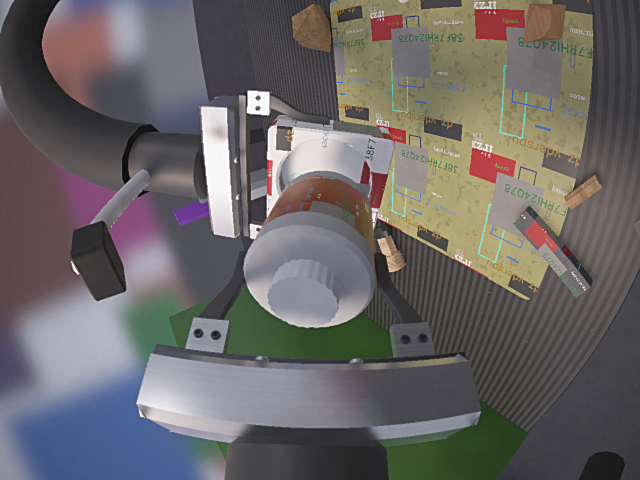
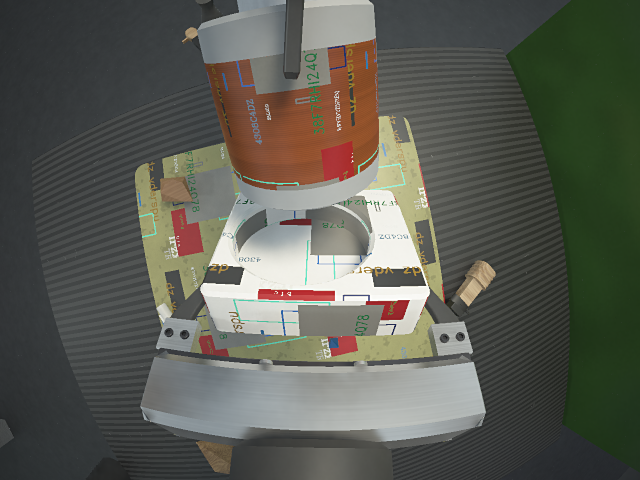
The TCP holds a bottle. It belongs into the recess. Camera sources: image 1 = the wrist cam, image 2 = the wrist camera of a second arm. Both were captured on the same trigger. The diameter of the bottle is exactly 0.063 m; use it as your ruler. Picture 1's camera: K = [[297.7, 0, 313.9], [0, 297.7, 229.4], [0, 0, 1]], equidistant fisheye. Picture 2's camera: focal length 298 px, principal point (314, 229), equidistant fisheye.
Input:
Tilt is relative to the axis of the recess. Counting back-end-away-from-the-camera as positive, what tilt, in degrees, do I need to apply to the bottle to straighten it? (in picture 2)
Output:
5 degrees

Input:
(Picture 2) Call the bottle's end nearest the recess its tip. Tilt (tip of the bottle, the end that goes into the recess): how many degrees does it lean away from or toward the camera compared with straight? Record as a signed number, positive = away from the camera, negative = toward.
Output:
5°

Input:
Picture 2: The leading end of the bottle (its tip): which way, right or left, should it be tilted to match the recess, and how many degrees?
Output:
Left, 7°

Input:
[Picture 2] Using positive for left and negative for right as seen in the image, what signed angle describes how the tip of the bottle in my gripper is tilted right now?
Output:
-7°
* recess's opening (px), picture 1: (325, 184)
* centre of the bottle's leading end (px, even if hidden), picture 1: (324, 214)
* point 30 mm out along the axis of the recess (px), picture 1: (323, 207)
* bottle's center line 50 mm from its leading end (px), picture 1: (313, 260)
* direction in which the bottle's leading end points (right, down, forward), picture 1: [0.14, -0.51, 0.85]
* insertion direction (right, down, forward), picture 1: [0.07, -0.62, 0.78]
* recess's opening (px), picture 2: (301, 230)
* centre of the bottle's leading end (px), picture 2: (307, 169)
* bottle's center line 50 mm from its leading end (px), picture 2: (291, 58)
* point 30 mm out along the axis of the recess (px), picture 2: (299, 177)
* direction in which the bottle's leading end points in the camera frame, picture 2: [0.11, 0.74, 0.66]
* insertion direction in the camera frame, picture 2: [0.00, 0.80, 0.60]
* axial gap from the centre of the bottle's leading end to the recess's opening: 33.3 mm
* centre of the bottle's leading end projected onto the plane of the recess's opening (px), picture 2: (308, 229)
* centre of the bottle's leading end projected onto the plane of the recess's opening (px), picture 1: (326, 188)

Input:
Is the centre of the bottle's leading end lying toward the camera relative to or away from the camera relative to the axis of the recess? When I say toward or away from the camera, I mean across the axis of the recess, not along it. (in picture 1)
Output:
away

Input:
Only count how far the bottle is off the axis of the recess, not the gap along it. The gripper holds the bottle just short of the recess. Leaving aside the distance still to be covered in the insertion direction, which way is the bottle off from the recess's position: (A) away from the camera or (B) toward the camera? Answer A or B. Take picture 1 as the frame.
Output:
A
